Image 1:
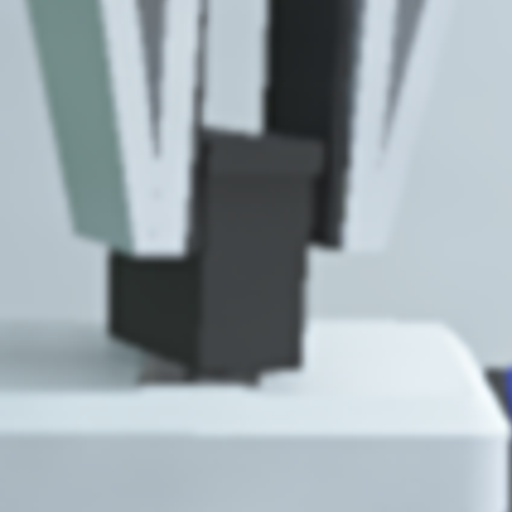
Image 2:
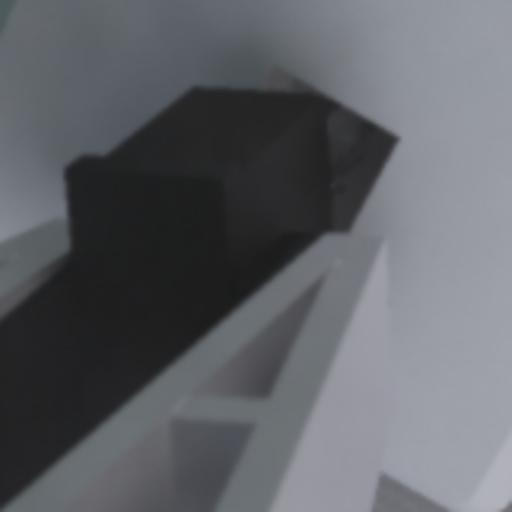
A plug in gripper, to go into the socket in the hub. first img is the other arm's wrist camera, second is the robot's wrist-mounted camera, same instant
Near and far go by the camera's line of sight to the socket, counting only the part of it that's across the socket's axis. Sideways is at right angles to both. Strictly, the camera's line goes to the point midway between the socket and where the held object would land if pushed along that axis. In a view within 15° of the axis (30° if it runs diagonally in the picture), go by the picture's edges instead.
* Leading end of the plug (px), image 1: (200, 355)
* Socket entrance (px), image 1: (203, 365)
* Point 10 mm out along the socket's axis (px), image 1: (203, 218)
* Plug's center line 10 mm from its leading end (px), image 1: (205, 207)
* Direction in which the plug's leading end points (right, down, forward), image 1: [-0.05, 0.97, 0.23]
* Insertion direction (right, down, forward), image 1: [-0.01, 0.97, 0.23]
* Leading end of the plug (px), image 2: (269, 216)
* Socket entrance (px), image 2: (277, 214)
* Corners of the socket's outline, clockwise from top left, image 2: (274, 64), (400, 137), (280, 358), (158, 288)
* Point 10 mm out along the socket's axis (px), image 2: (199, 282)
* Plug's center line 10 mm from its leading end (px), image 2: (195, 289)
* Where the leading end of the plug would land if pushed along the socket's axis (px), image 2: (275, 211)
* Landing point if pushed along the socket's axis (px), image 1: (200, 365)
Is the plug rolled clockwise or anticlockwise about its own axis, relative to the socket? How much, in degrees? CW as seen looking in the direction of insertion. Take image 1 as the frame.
Anticlockwise, 28 degrees
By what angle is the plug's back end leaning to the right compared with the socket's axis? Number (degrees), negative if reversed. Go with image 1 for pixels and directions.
2
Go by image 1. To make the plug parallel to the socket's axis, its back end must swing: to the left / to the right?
Left
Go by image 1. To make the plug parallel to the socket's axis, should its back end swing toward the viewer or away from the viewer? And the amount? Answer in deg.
0 degrees
